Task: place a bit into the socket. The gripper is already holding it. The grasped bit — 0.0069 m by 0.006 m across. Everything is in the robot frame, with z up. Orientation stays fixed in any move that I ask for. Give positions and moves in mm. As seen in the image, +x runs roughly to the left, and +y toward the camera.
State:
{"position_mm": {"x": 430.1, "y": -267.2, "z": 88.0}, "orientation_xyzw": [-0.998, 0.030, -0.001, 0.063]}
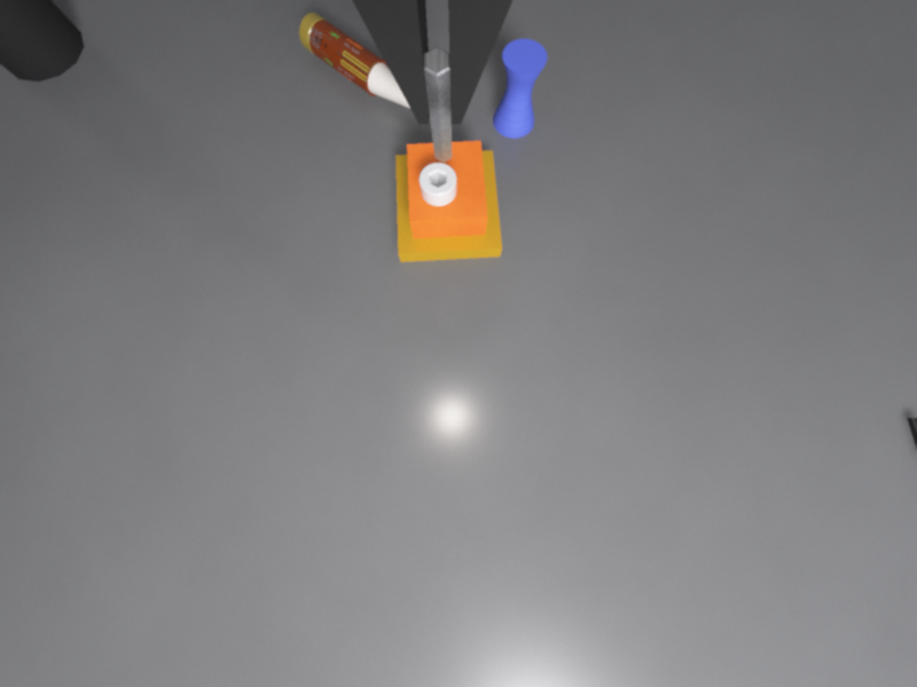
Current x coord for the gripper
430.1
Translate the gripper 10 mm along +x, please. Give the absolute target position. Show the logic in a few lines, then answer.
Now at {"x": 430.1, "y": -267.2, "z": 88.0}
Move by {"x": 10.0, "y": 0.0, "z": 0.0}
x: 430.1 + 10.0 = 440.1
y: -267.2 + 0.0 = -267.2
z: 88.0 + 0.0 = 88.0
So: {"x": 440.1, "y": -267.2, "z": 88.0}
